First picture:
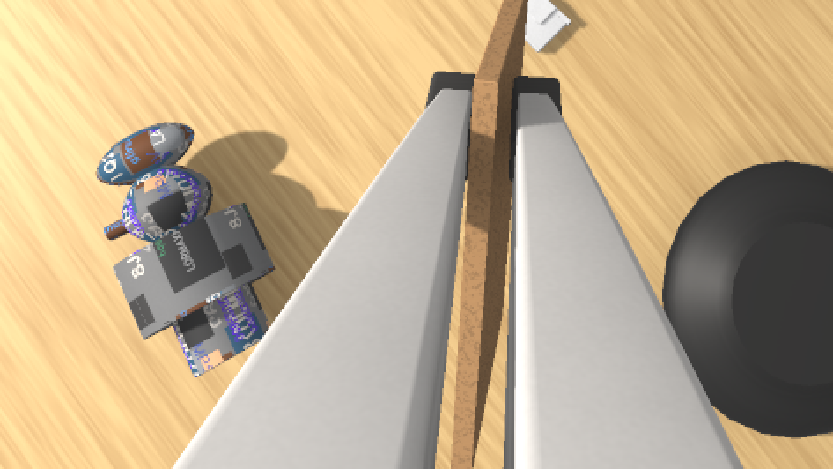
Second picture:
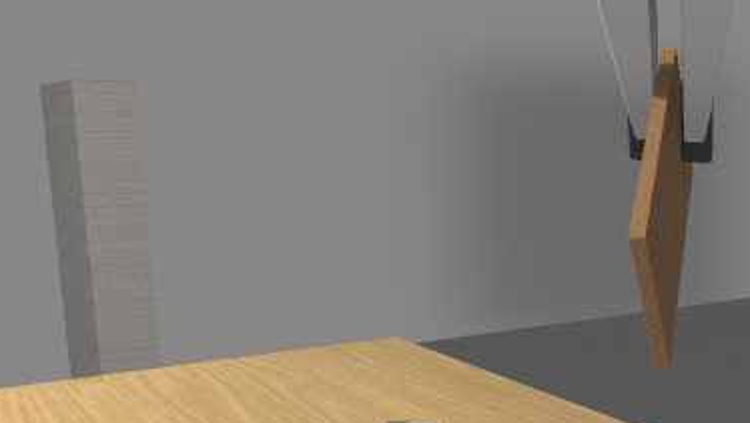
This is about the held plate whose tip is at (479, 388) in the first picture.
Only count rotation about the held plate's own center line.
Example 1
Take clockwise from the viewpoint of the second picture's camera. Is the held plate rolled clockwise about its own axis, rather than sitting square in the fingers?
no

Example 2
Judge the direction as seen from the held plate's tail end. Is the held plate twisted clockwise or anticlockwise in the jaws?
clockwise
